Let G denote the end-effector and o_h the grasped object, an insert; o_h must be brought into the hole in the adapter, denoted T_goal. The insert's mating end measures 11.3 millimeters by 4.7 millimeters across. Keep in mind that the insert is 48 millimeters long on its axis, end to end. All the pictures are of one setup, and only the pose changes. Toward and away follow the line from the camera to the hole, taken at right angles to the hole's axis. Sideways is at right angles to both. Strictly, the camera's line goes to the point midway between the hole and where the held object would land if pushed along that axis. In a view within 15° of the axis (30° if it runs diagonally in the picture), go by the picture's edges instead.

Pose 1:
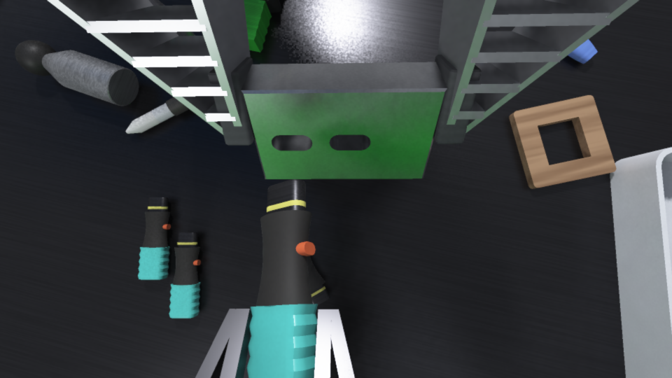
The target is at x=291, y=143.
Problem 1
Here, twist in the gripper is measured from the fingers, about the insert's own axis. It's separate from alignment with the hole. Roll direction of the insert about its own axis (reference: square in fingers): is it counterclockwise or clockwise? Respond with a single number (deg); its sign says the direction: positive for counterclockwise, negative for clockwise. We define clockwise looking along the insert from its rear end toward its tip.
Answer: 30.6
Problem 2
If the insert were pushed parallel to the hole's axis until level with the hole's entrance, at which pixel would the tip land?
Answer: x=295, y=135
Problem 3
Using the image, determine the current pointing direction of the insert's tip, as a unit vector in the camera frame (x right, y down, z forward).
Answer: [-0.04, -0.93, 0.36]

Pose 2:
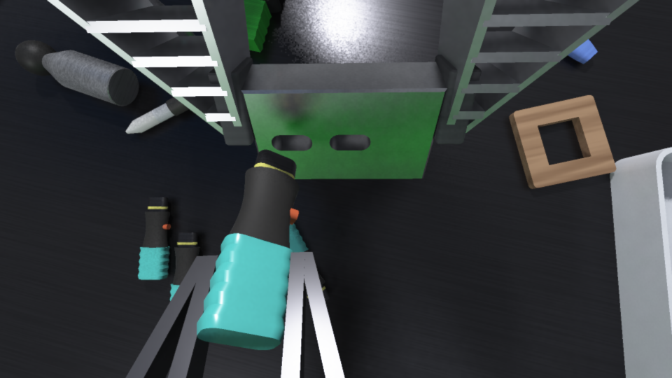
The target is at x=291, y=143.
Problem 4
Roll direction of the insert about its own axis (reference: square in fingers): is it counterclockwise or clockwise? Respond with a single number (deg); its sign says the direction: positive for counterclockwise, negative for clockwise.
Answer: -31.1
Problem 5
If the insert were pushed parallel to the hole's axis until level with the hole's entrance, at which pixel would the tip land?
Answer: x=282, y=134
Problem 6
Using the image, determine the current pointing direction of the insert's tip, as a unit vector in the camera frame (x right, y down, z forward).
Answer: [0.01, -0.74, 0.67]

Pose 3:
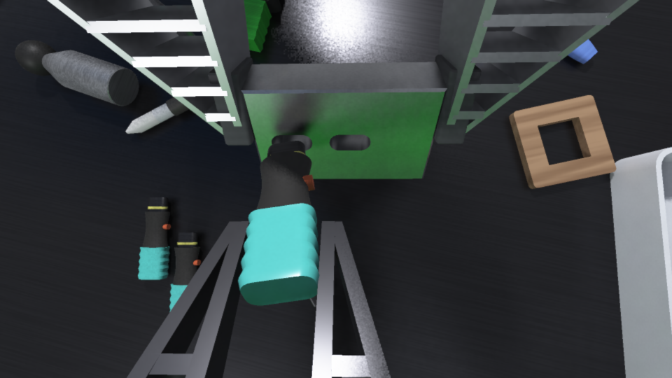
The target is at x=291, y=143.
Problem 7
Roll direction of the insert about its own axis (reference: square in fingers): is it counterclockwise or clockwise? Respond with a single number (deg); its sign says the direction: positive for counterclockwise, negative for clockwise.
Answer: 5.3
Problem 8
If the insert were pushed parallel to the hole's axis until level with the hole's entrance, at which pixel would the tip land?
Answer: x=288, y=139
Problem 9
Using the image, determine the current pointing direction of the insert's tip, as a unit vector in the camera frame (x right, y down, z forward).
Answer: [-0.09, -0.67, 0.74]

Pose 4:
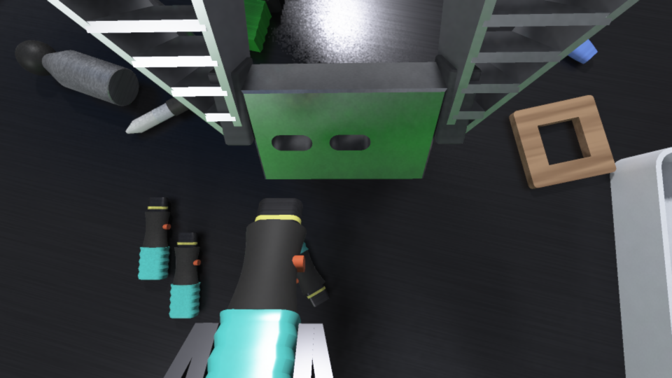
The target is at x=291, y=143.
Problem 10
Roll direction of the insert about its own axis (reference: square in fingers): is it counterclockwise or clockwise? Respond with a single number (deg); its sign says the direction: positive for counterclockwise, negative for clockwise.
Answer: 0.0
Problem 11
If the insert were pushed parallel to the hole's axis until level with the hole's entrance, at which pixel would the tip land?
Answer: x=291, y=143
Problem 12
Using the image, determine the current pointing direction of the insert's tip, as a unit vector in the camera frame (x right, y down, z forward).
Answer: [0.01, -0.74, 0.67]

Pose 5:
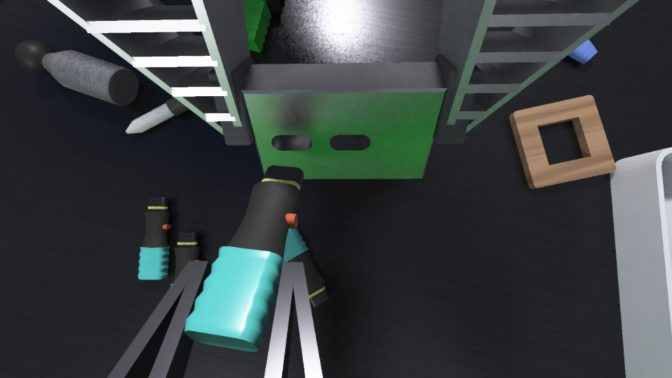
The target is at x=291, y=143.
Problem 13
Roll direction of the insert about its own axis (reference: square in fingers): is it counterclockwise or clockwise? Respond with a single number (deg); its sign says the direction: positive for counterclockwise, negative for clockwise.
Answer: 1.5
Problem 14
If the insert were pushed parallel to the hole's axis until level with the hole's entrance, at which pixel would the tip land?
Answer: x=290, y=148
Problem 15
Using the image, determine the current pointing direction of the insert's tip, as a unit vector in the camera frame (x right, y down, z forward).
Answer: [0.16, -0.74, 0.66]

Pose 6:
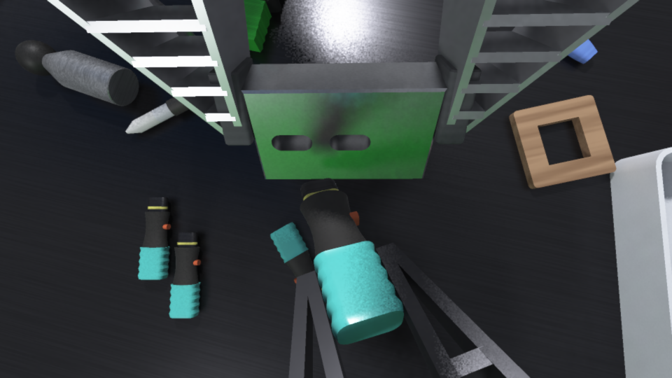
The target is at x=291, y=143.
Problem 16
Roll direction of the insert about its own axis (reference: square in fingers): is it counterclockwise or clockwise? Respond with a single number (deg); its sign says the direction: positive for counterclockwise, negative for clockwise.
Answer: -8.8
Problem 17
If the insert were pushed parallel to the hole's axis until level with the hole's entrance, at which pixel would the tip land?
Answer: x=319, y=165
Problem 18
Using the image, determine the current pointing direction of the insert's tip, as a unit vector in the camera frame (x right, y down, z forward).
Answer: [-0.27, -0.62, 0.74]

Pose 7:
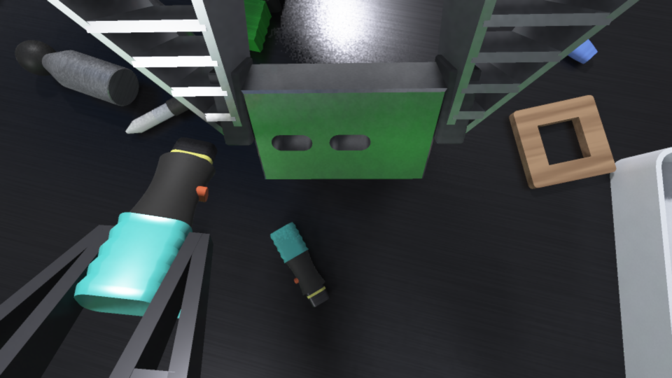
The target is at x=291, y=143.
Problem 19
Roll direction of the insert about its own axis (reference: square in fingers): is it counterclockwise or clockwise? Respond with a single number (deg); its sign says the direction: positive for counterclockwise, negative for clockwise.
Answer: -11.8
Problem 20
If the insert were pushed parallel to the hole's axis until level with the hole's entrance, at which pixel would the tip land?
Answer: x=204, y=133
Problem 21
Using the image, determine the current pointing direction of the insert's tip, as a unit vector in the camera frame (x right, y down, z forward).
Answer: [0.01, -0.74, 0.67]
